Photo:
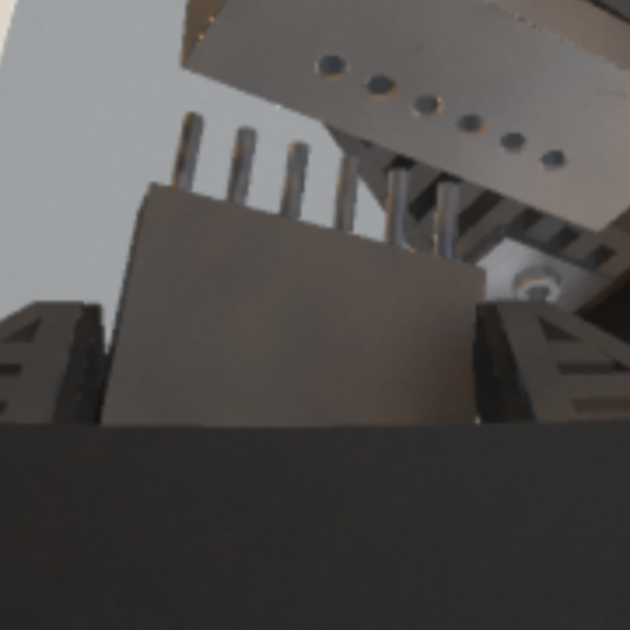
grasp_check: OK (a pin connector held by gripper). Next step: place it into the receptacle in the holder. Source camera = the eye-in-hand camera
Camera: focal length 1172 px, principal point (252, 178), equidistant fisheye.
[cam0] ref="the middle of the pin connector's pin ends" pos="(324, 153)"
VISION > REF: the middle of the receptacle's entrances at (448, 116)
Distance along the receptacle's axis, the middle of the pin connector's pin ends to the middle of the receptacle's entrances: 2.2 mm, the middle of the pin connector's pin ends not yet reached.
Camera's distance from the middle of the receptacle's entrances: 11.0 cm
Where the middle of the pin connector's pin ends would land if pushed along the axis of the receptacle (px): (324, 136)
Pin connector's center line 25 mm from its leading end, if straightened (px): (325, 387)
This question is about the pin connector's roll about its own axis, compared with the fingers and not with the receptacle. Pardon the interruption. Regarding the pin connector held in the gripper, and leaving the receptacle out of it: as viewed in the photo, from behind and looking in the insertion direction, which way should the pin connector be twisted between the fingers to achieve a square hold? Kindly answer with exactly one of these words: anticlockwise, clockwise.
anticlockwise
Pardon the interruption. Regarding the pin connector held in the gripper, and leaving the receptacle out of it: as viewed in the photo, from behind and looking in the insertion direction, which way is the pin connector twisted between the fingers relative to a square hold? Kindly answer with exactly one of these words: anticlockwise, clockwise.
clockwise
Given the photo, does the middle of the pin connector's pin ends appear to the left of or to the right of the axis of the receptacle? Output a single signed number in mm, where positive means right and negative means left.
-11.8
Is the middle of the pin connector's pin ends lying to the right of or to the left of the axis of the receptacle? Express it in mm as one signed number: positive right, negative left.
-11.8
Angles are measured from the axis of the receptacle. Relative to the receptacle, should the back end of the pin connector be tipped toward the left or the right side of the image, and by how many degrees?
Toward the right side, 7 degrees
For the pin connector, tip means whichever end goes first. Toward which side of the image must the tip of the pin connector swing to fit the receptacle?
Left
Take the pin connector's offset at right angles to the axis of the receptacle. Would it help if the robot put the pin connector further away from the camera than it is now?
No
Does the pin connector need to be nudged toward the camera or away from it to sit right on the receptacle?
Toward it
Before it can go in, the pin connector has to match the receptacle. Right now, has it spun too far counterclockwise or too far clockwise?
counterclockwise
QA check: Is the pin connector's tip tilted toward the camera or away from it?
The tip is tilted 9° toward the camera.
